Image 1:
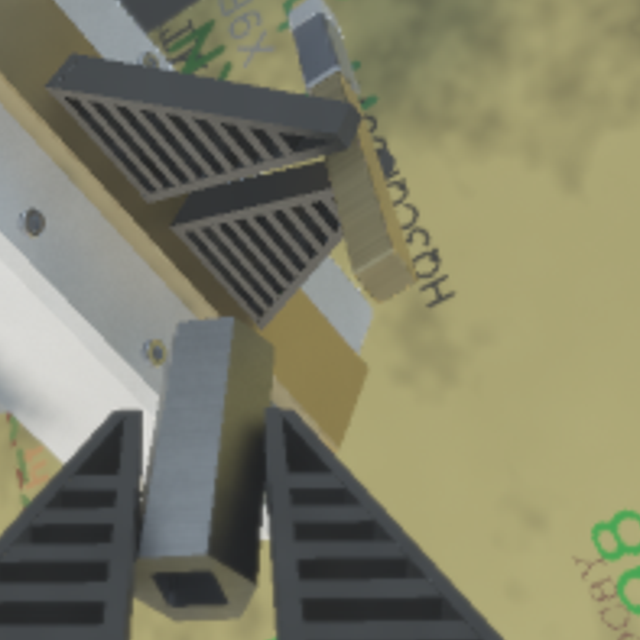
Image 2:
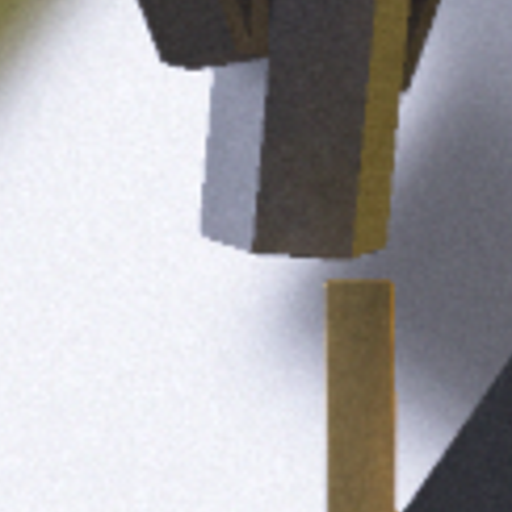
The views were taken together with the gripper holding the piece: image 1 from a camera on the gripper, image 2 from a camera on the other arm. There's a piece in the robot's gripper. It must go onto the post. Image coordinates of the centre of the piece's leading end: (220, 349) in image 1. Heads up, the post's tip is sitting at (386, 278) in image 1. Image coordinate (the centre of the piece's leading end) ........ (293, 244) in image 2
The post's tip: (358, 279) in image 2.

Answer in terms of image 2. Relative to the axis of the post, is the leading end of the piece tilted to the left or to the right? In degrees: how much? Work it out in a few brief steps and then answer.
Leading end at (293, 244)
10 mm back along its center line: (304, 115)
If it were straight, that would be at (292, 116)
The difference has a component of 12.8 px to the right
At about 13.0 px/mm, that's 12.8 / 13.0 = 1.0 mm
Its tail end leans asin(1.0 / 10) = 6° that way, so its leading end points to the left
So: 6° left
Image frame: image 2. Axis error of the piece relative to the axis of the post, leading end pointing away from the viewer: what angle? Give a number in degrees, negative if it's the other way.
13
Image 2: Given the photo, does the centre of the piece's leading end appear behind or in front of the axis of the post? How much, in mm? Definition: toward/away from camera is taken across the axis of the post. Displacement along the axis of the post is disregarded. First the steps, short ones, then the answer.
Image 2: leading end at (293, 244), post at (358, 279)
Image 1: leading end at (220, 349), post at (386, 278)
Let g be the gap along the axis, d the offset away from image 2's camera, and s the offset to the right in image 2
s ≈ -5.5 mm
In image 2 it looks 2.8 mm out along the axis: 1.0 g - 0.04 d = 2.8
In image 1 it looks -22.8 mm across the axis (right is positive): 0.93 d + 0.36 s = -22.8
Solving: g = 1.9 mm, d = -22.4 mm
So: 22.4 mm in front
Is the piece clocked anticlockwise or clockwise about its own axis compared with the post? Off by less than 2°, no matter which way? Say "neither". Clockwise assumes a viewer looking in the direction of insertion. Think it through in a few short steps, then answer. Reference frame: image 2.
Across its leading end, its midline runs from (220, 232) to (369, 255)
Matched to the post, that would run from (211, 236) to (375, 251)
So it's rolled about 21° clockwise
So: clockwise
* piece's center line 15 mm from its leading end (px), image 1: (206, 457)
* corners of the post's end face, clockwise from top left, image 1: (356, 275), (392, 252), (416, 282), (379, 303)
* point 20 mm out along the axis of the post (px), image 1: (417, 390)
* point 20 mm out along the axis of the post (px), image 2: (356, 71)
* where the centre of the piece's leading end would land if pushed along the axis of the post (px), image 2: (293, 267)
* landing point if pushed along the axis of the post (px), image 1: (220, 340)
